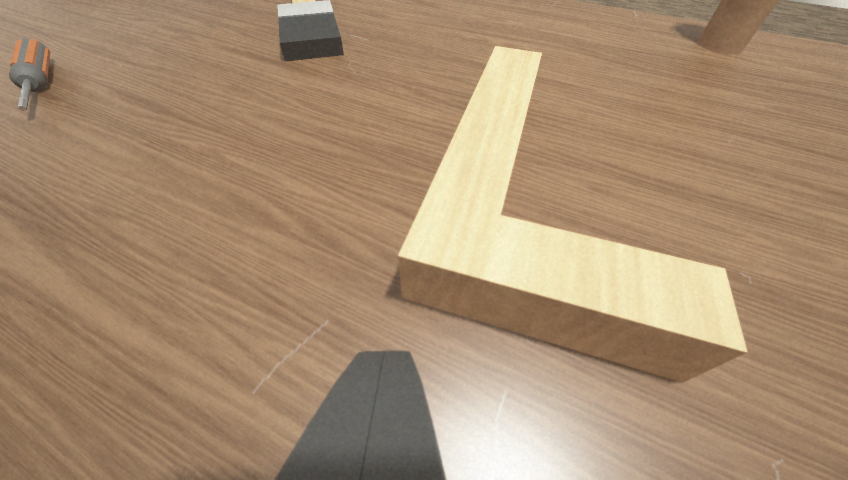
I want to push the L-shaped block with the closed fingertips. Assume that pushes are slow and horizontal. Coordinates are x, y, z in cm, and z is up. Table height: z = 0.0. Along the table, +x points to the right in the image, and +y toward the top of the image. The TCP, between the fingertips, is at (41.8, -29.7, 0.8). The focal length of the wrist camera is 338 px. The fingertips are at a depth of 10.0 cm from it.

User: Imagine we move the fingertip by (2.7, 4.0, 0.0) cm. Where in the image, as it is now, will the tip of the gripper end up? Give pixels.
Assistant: (466, 247)

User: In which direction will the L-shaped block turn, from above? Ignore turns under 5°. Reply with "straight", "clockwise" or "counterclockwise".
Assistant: straight

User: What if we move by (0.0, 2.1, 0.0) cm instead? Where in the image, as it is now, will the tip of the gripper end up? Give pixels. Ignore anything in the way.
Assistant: (389, 292)

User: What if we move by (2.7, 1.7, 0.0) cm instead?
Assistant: (472, 304)
